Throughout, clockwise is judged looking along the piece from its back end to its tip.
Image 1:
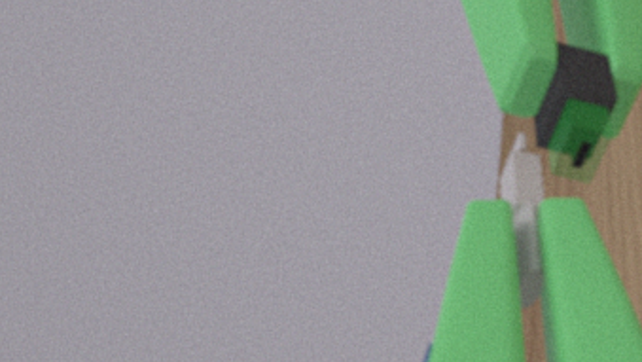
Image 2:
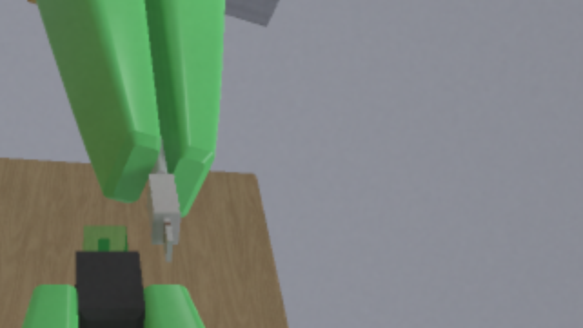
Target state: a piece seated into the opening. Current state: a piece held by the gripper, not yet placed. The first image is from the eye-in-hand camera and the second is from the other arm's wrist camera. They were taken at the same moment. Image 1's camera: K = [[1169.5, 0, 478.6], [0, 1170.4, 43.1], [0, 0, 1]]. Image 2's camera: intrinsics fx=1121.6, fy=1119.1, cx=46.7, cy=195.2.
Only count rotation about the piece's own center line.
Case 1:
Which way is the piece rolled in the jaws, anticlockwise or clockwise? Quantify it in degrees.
Clockwise, 17.5 degrees

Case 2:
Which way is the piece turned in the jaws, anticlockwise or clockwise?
Clockwise
